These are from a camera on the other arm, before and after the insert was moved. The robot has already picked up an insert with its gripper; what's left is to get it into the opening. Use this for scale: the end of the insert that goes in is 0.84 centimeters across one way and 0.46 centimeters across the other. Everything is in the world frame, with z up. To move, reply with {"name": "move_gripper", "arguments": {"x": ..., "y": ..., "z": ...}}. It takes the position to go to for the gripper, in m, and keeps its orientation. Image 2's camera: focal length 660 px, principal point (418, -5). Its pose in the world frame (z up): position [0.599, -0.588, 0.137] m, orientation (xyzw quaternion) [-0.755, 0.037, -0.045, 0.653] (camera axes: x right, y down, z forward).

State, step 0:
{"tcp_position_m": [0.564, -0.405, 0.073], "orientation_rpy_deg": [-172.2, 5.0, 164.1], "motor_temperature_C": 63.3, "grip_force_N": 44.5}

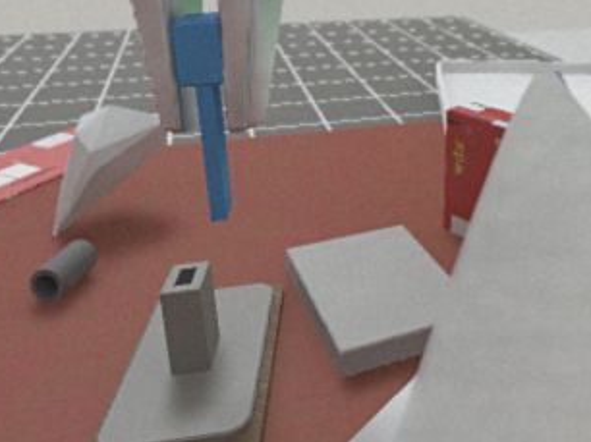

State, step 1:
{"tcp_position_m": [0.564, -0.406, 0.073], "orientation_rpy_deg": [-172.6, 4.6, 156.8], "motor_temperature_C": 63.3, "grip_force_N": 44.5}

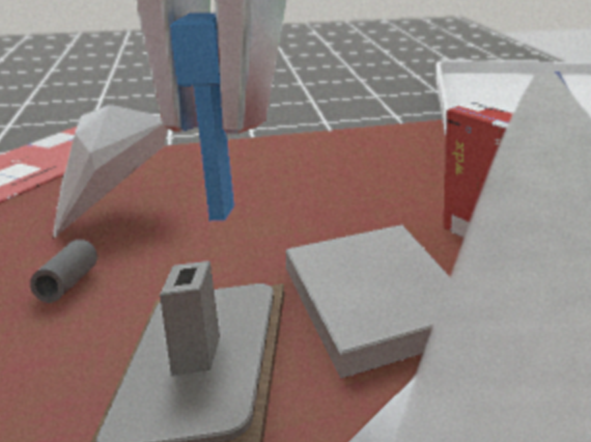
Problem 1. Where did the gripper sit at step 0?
[0.564, -0.405, 0.073]

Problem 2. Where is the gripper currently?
[0.564, -0.406, 0.073]
